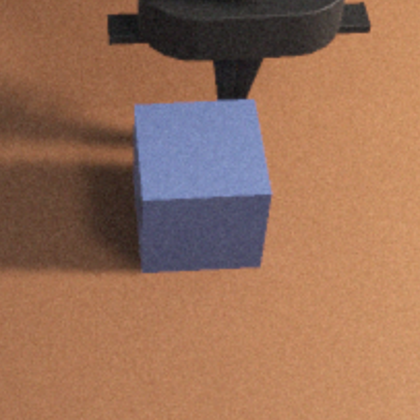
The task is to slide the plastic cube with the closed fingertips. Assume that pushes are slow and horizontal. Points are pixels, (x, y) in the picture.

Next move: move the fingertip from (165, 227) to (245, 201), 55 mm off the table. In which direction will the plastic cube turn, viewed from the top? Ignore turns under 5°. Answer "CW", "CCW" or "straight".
CCW
